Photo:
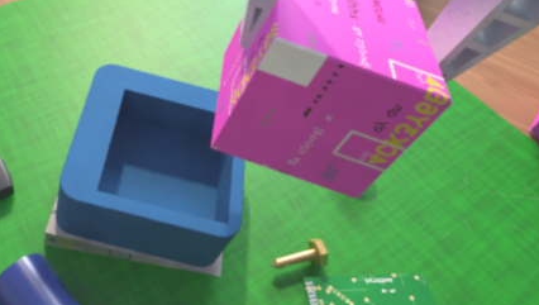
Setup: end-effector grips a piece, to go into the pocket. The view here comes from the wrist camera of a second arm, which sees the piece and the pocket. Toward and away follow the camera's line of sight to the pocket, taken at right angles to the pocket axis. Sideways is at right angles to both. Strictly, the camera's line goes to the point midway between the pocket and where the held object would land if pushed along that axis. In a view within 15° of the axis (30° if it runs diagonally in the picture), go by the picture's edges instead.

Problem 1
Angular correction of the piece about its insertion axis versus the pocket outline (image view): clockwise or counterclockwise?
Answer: counterclockwise

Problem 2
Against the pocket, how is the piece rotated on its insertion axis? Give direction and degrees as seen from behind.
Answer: Clockwise 3°

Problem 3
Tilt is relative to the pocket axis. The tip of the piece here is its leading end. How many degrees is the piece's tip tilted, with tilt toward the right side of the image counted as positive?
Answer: -2°

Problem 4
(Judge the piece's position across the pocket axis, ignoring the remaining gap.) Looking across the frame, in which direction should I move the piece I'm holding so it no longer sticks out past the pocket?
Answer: To the left.

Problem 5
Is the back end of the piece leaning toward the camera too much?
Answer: No

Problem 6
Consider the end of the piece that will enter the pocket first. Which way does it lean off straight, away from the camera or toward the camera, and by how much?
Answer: Toward the camera, 7°
